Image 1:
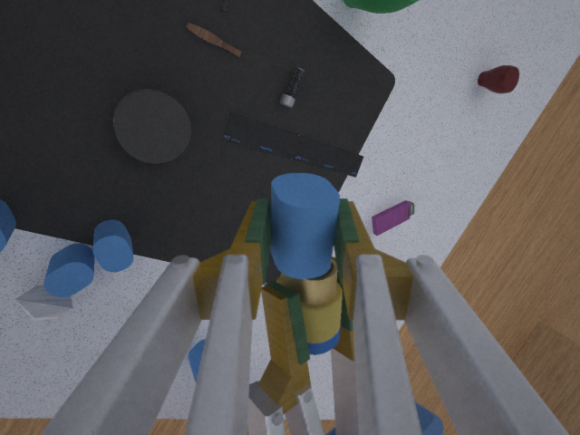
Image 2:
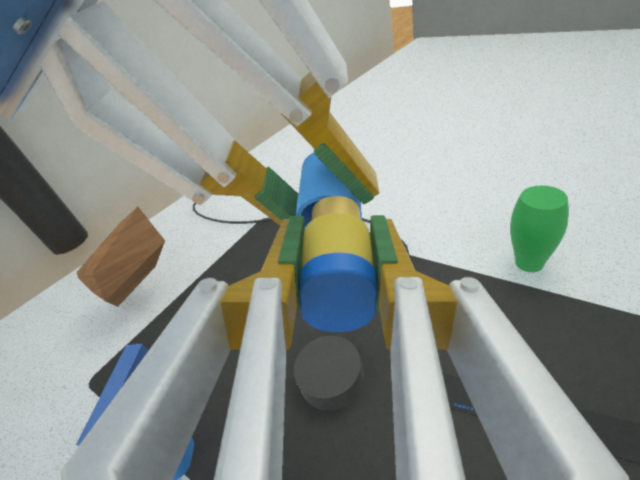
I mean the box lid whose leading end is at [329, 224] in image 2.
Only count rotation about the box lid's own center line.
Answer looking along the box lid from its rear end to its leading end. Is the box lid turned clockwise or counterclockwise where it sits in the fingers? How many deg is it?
Counterclockwise, 16 degrees
